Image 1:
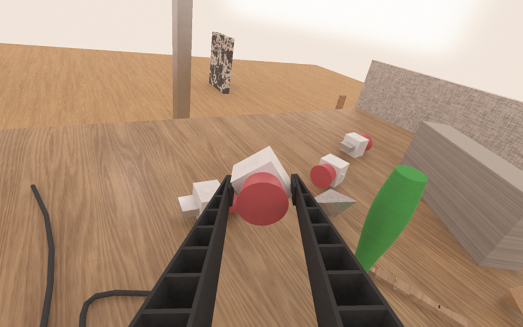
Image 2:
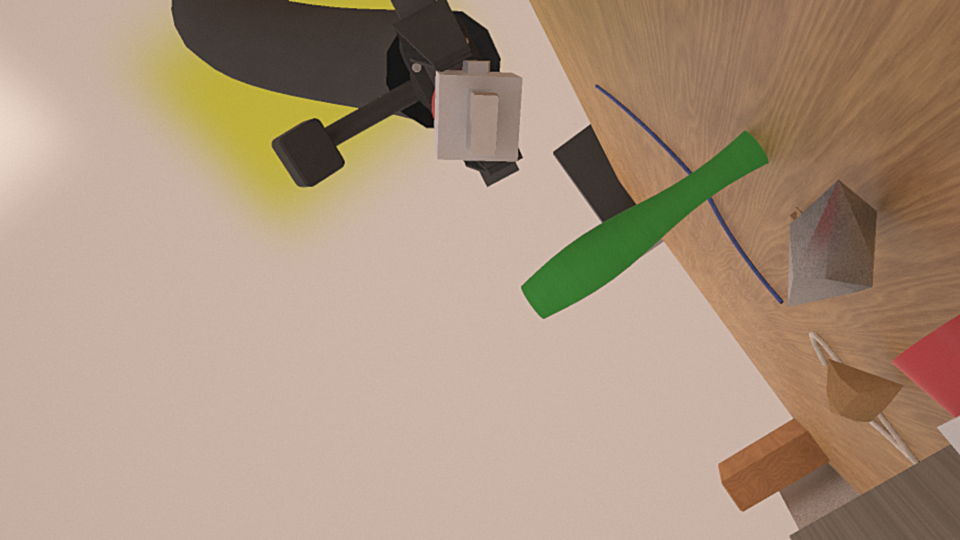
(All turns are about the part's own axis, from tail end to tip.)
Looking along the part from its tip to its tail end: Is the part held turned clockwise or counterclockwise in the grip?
clockwise
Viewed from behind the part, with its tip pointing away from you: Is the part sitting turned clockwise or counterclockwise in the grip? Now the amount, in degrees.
counterclockwise, 29.5 deg
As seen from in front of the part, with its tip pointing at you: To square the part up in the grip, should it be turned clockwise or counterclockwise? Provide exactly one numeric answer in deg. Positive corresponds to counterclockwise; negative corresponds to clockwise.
29.5
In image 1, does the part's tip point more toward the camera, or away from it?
away
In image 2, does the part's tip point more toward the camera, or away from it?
toward
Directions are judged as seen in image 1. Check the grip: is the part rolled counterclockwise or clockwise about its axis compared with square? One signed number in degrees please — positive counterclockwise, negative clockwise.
29.5
